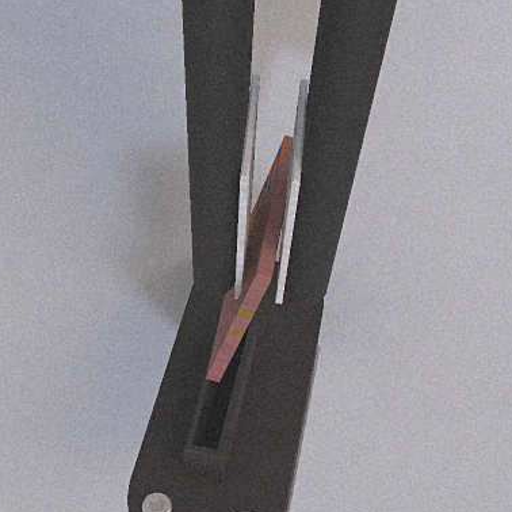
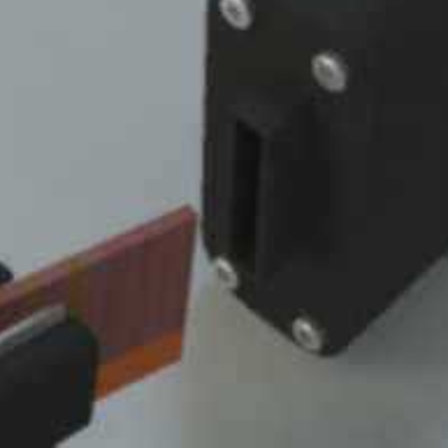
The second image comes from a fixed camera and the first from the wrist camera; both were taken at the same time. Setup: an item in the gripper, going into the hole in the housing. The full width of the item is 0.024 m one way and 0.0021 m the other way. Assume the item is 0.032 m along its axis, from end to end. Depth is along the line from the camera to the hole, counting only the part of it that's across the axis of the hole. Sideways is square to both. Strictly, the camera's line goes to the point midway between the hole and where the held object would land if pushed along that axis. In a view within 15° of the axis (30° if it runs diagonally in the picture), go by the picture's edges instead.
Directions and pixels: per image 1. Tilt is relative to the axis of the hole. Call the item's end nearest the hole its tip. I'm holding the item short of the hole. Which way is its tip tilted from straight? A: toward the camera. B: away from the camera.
B
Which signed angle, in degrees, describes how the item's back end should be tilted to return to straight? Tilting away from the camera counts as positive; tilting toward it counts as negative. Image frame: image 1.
+9°
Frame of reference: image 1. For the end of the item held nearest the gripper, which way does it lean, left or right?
right
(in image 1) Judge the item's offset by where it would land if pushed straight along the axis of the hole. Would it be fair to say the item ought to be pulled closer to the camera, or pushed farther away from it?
pulled
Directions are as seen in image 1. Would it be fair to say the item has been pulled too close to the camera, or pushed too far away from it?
pushed
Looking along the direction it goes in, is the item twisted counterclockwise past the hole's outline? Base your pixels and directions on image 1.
Yes.
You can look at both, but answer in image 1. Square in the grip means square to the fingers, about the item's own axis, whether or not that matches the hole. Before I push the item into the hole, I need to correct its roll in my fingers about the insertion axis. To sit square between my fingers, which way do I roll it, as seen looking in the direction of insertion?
Counterclockwise
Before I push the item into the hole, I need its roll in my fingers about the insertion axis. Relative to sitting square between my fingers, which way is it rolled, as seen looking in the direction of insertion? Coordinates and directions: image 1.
Clockwise
